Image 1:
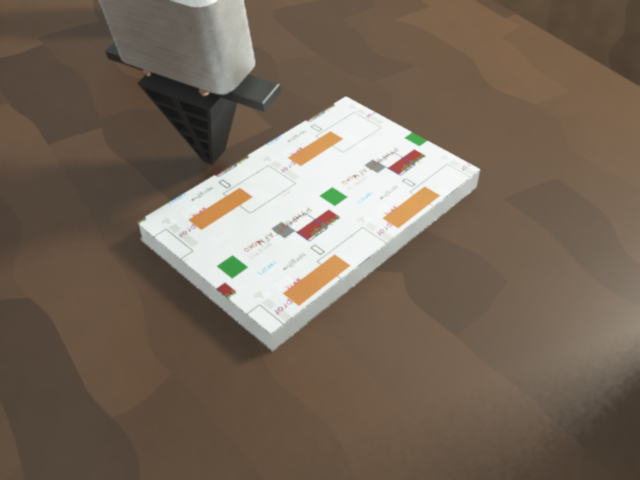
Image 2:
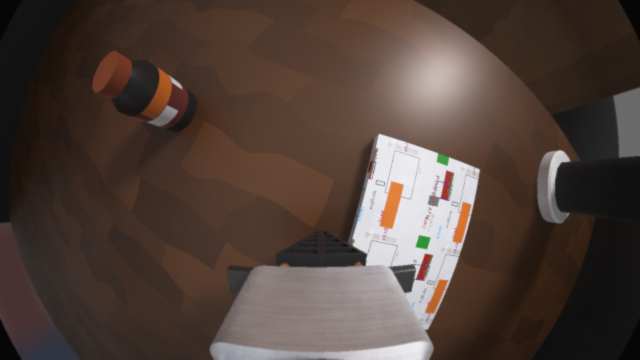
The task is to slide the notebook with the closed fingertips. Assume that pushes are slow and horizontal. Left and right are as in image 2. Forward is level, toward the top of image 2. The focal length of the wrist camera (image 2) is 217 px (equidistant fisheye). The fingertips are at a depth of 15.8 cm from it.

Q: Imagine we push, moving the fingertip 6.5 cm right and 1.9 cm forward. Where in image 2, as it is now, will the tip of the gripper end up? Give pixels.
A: [405, 211]

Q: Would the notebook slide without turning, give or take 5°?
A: No.
